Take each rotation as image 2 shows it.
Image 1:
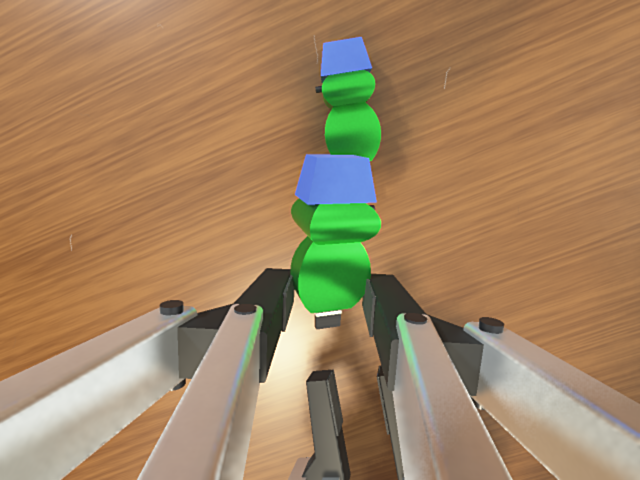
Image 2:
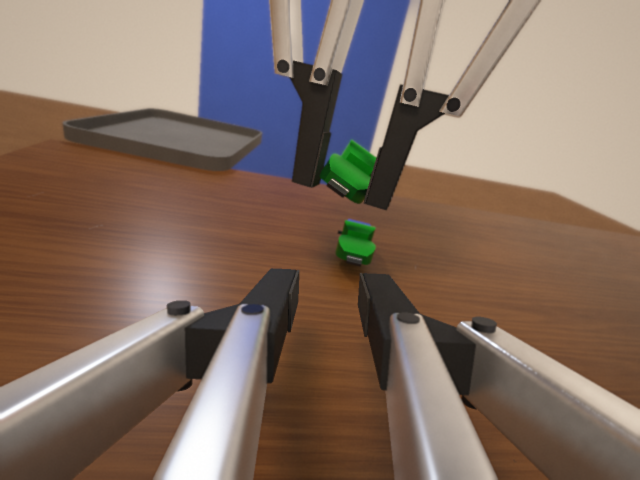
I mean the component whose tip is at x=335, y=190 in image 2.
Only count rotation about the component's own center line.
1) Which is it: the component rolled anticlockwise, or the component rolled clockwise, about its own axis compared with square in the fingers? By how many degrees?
20° clockwise
